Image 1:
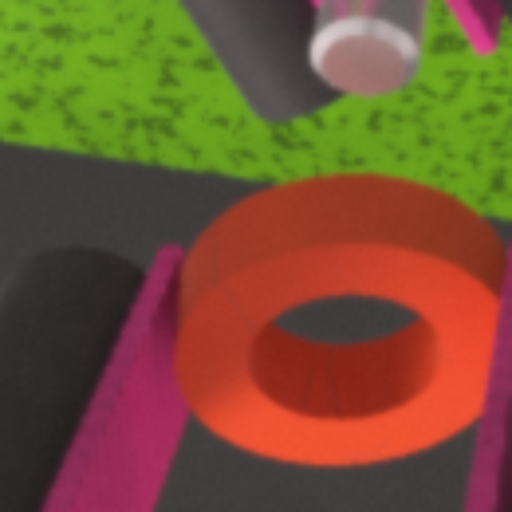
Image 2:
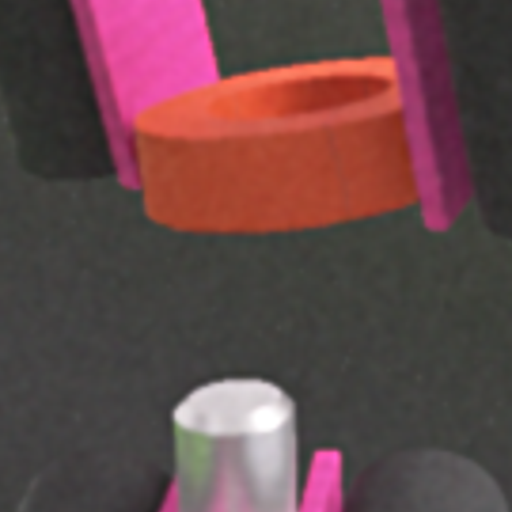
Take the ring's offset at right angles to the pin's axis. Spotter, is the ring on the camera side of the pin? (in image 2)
No
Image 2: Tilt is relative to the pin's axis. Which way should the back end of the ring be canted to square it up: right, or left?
It should be canted right.
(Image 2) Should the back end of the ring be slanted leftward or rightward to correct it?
It should be slanted rightward.
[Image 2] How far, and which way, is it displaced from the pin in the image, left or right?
4.7 mm right
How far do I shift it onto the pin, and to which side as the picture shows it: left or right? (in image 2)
4.7 mm to the left
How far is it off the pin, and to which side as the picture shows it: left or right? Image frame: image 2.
4.7 mm to the right
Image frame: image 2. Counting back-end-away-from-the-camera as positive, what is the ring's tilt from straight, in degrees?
3 degrees
